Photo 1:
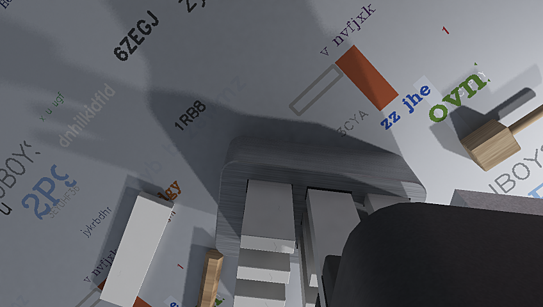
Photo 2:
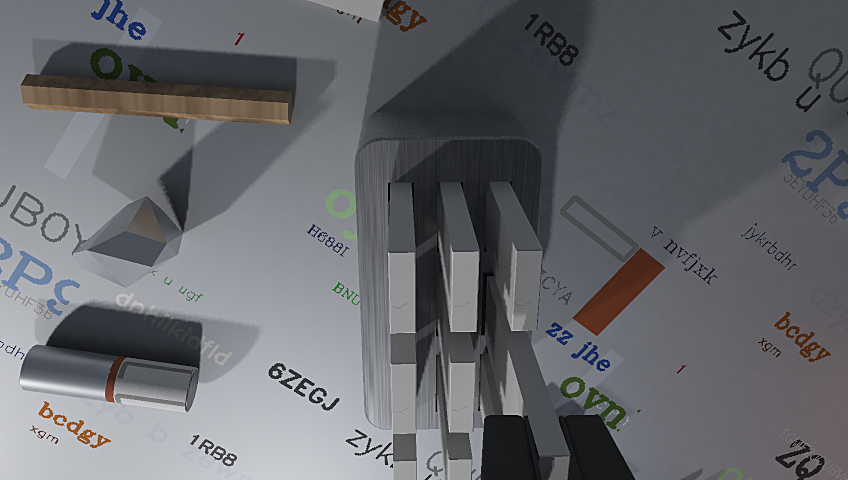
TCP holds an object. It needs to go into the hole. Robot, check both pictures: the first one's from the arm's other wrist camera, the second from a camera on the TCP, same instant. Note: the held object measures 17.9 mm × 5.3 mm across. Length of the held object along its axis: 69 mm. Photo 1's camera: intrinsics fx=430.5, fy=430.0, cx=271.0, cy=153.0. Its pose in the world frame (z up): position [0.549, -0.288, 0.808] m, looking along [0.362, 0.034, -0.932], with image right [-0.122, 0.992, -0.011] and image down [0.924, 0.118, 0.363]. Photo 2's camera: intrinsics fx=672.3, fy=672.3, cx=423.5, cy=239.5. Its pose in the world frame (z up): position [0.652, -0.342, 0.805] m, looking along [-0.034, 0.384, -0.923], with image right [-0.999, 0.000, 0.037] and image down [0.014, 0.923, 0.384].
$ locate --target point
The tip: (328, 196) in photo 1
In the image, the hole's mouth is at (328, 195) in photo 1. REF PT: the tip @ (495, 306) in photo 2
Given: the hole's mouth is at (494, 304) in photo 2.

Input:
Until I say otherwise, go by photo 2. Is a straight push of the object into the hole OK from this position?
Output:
Yes. It's lined up and straight, so push it straight in.
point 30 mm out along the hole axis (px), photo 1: (337, 233)
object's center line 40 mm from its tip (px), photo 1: (341, 251)
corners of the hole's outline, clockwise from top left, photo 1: (307, 186), (352, 191), (349, 204), (304, 199)
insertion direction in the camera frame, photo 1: [0.01, -0.36, 0.93]
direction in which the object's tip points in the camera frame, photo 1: [0.01, -0.36, 0.93]
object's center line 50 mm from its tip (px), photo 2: (530, 426)
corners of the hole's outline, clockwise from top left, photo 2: (483, 272), (507, 272), (504, 335), (480, 335)
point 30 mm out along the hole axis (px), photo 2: (511, 366)
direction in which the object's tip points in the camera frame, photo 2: [-0.04, -0.38, 0.92]
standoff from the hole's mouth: 1.5 mm
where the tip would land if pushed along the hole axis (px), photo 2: (494, 303)
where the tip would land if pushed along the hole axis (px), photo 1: (327, 195)
